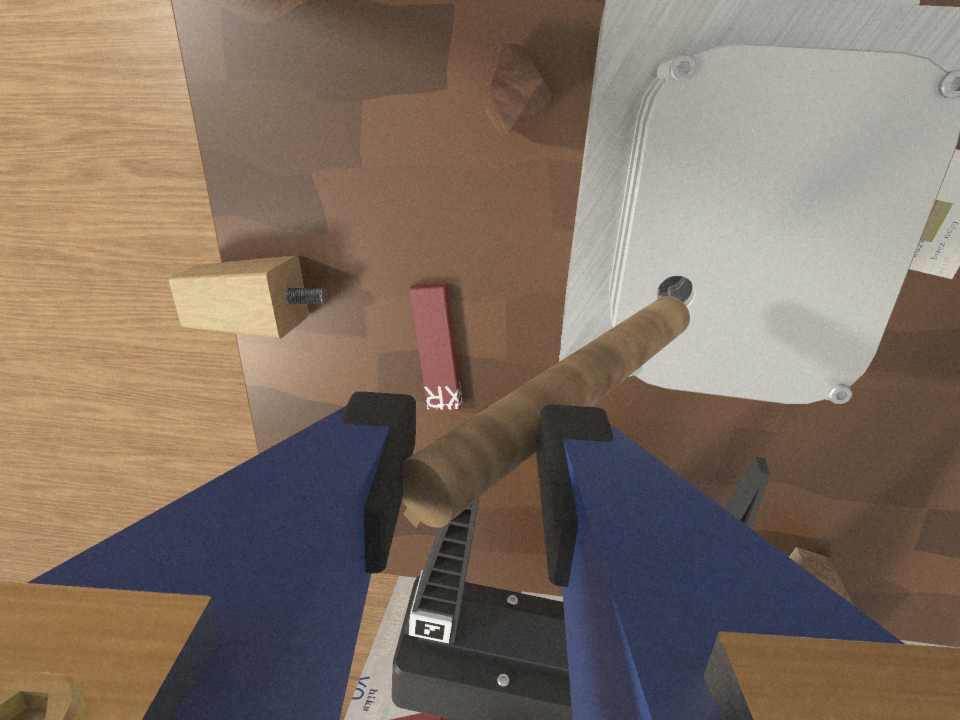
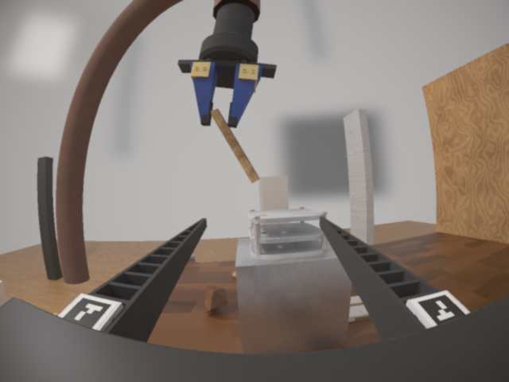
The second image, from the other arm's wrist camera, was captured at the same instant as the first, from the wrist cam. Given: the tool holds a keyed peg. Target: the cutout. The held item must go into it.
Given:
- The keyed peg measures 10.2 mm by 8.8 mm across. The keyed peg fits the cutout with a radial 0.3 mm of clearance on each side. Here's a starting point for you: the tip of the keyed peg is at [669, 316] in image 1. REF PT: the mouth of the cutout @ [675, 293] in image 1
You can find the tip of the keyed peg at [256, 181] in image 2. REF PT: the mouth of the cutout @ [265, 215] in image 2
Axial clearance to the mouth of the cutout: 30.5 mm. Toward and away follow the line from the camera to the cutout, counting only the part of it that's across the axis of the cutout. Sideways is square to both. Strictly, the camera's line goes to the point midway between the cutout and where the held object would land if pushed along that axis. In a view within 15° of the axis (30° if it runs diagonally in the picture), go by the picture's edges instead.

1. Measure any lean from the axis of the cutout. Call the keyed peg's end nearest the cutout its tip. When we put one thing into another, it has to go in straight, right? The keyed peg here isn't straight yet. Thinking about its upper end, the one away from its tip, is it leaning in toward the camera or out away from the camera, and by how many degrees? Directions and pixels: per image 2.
In toward the camera, 3 degrees.
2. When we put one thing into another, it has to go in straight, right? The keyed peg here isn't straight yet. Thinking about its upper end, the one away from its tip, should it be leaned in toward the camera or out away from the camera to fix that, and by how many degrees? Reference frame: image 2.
Out away from the camera, 3 degrees.
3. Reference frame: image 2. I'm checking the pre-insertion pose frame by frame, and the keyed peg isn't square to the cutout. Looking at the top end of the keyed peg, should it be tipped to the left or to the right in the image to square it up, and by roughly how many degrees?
To the right, about 28°
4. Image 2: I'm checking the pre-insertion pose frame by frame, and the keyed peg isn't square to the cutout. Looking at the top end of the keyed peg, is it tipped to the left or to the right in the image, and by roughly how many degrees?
To the left, about 28°
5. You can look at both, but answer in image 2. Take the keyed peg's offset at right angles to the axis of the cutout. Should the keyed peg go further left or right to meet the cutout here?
right
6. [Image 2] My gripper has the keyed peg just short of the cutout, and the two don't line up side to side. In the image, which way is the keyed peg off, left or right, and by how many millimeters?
Left, 7 mm
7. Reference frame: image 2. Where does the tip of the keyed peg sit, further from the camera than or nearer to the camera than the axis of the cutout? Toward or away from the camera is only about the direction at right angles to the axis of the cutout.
Further
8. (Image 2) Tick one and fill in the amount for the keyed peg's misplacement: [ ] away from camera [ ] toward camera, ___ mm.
Away from camera, 4 mm
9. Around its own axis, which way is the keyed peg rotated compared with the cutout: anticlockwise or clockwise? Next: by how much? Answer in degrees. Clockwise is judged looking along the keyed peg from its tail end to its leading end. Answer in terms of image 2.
Clockwise, 21 degrees
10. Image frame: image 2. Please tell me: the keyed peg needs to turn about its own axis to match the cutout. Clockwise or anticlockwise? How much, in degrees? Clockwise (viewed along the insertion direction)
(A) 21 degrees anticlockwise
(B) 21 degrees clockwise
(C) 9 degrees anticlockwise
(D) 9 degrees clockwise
A
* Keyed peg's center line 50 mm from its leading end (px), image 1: [545, 405]
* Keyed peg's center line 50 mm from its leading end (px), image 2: [228, 134]
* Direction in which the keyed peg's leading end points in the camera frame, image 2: [0.51, 0.86, 0.05]
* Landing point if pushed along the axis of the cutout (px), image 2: [257, 215]
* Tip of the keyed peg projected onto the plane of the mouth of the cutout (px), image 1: [654, 275]
